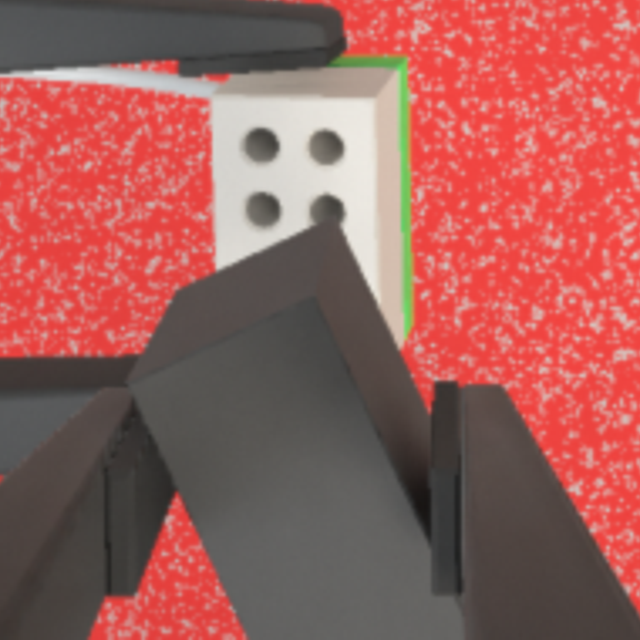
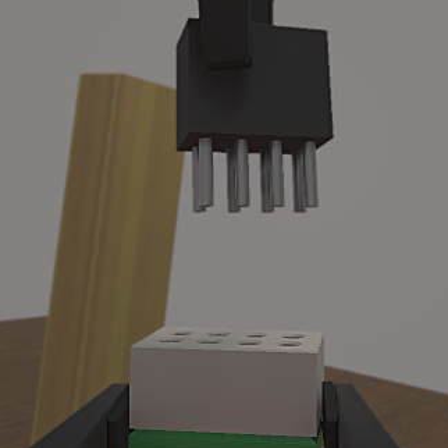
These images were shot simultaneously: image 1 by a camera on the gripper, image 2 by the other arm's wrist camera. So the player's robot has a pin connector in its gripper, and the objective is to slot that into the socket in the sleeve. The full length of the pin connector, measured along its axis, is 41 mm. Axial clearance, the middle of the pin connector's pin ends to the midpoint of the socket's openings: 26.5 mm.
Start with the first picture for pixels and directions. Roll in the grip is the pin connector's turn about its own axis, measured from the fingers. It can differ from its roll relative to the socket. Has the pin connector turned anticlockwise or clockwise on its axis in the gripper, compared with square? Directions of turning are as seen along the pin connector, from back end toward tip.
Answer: Anticlockwise
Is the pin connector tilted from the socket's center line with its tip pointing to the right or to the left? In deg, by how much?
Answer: 8 deg left
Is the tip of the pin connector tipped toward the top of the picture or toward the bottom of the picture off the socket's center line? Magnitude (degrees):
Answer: 4 deg down
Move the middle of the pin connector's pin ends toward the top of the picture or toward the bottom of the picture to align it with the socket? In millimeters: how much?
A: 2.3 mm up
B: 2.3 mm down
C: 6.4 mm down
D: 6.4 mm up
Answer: A
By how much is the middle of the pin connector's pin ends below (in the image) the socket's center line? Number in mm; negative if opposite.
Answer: 2.3
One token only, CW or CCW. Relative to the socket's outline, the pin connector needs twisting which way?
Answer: CW
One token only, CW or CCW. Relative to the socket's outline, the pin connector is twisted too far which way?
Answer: CCW
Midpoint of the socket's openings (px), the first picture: (295, 244)
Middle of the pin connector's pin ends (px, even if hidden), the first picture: (339, 355)
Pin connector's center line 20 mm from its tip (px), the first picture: (325, 425)
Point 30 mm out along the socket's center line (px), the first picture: (227, 340)
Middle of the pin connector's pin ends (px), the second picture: (255, 209)
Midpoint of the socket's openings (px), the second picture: (232, 338)
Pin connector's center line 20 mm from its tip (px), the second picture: (253, 123)
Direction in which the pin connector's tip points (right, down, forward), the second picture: [0.04, 0.97, -0.24]
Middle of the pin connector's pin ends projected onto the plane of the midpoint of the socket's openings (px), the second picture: (253, 328)
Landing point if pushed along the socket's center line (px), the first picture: (385, 268)
